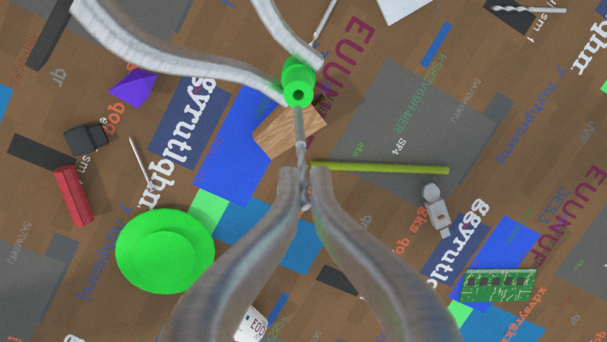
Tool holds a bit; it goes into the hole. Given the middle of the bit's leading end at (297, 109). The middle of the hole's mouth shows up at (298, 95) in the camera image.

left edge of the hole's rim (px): (292, 95)
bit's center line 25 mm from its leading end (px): (300, 138)
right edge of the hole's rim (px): (304, 95)
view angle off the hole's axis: 23°
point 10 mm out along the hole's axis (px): (298, 104)
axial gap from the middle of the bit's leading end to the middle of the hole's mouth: 8.3 mm
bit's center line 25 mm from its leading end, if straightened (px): (297, 135)
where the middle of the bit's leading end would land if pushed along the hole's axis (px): (297, 101)
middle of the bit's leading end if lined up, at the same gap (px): (298, 102)
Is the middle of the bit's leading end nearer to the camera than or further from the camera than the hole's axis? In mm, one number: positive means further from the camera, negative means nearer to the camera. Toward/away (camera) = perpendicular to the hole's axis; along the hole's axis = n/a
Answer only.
3.1
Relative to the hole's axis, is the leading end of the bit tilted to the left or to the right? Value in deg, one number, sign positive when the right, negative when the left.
-2
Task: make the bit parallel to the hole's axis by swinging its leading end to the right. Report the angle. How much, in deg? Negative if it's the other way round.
2
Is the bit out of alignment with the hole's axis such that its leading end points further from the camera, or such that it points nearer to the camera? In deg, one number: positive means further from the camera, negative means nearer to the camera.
-3
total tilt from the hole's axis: 4°
